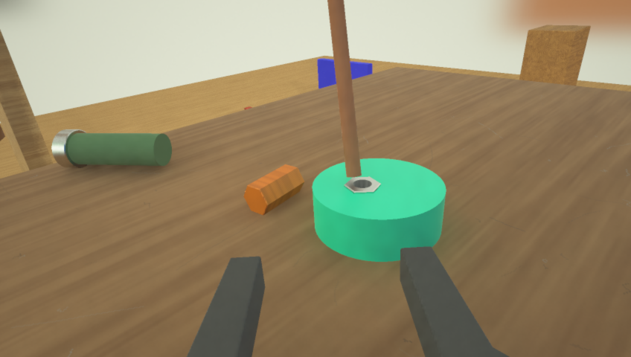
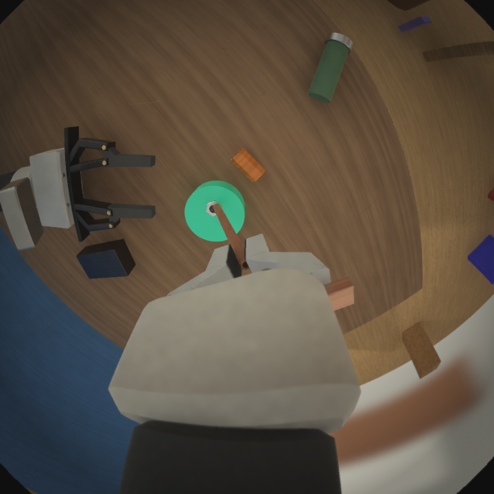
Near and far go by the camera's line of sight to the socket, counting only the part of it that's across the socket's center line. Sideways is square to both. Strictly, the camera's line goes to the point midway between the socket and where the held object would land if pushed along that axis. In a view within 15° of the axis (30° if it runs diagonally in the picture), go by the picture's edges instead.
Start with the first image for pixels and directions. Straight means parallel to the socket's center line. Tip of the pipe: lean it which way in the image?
Left

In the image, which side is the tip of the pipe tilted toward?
Right

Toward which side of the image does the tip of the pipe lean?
Right

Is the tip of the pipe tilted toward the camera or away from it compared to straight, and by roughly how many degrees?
Toward the camera, 16.2°

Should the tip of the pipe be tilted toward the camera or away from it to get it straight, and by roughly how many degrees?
Away from the camera, 16.2°

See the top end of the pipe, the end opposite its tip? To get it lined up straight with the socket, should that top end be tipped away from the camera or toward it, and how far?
Toward the camera, 16.2 degrees.

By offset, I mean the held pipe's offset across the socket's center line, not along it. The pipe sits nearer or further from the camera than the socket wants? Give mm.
Further, 2.8 mm.

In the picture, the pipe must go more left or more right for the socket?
More right

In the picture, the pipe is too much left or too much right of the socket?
Too much left

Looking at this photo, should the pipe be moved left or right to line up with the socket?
It should be moved right.
